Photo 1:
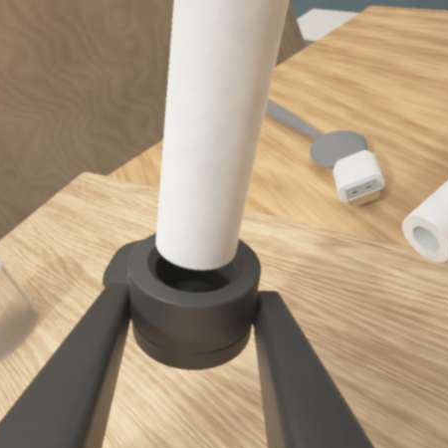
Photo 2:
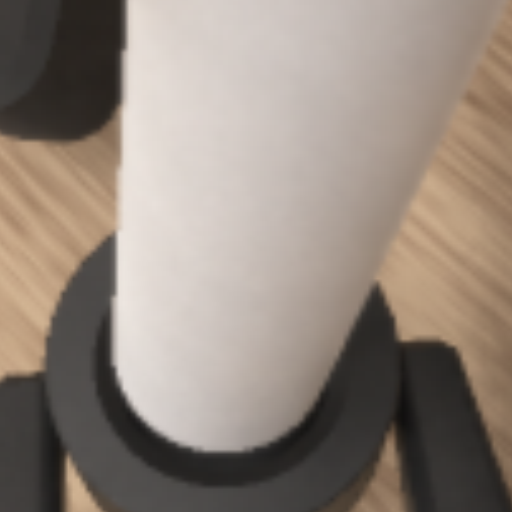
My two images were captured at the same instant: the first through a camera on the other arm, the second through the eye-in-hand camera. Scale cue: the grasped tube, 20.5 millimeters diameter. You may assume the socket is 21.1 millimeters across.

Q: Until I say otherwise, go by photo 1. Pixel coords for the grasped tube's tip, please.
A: [196, 244]
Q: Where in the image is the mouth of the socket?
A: [195, 261]
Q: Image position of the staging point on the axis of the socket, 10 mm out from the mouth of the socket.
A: [197, 229]
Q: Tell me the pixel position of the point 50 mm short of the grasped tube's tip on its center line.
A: [227, 26]
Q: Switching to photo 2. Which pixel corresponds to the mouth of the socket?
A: [222, 363]
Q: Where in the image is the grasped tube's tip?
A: [221, 348]
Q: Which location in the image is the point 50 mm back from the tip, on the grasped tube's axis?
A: [262, 184]
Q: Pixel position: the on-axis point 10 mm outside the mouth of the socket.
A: [220, 338]
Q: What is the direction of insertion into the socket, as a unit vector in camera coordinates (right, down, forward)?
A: [-0.03, 0.48, 0.88]
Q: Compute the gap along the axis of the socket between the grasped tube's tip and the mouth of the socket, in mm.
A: 5.3 mm
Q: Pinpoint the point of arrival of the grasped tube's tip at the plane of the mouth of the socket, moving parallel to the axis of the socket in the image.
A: [222, 360]
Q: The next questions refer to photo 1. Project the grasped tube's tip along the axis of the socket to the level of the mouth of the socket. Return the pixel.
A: [195, 261]
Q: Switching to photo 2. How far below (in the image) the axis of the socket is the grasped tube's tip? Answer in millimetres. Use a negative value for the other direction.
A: -0.2
